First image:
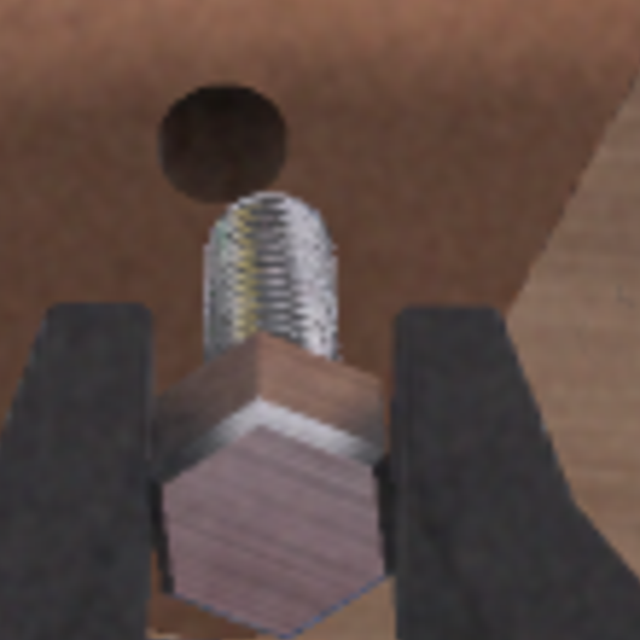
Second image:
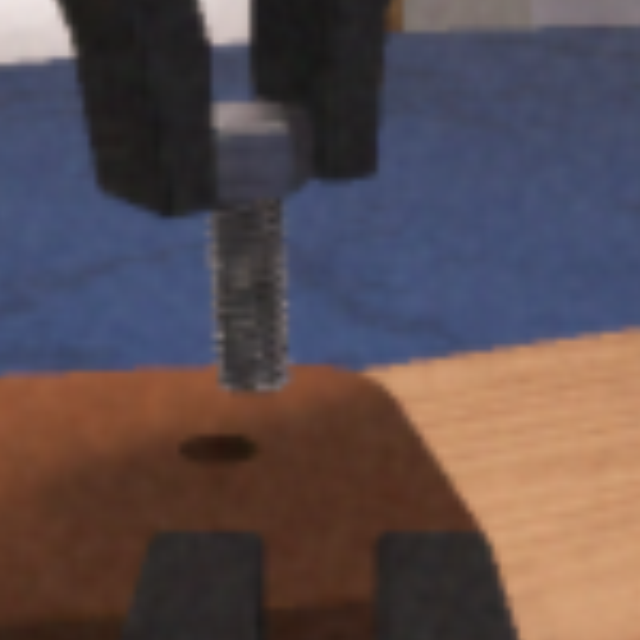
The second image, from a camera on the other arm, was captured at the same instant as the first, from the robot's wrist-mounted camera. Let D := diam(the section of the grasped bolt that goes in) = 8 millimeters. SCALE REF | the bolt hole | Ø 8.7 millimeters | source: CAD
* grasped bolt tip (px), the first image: (269, 246)
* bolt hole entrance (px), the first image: (222, 144)
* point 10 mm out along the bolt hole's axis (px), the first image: (232, 219)
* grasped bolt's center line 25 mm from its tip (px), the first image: (272, 485)
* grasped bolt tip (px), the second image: (253, 381)
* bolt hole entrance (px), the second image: (218, 448)
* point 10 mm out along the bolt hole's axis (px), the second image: (218, 361)
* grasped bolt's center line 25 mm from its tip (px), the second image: (242, 150)
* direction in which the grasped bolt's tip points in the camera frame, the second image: [0.03, 0.87, 0.49]
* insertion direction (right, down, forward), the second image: [-0.03, 0.89, 0.45]
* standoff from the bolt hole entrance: 8.2 mm
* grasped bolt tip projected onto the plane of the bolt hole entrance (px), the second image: (252, 453)
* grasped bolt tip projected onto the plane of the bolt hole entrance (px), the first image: (259, 184)
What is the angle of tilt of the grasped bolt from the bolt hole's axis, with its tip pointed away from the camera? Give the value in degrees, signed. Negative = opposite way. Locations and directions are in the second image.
2
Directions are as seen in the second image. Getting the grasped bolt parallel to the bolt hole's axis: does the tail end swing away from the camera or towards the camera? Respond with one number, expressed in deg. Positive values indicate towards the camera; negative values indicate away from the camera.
-2
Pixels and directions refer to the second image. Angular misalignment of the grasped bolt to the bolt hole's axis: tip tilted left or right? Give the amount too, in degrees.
right, 3 deg
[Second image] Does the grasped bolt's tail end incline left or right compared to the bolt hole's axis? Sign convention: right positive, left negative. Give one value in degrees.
-3
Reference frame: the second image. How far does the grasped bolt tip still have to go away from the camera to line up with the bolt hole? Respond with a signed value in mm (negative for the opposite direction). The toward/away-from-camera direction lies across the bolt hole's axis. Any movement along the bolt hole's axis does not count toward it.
1.1
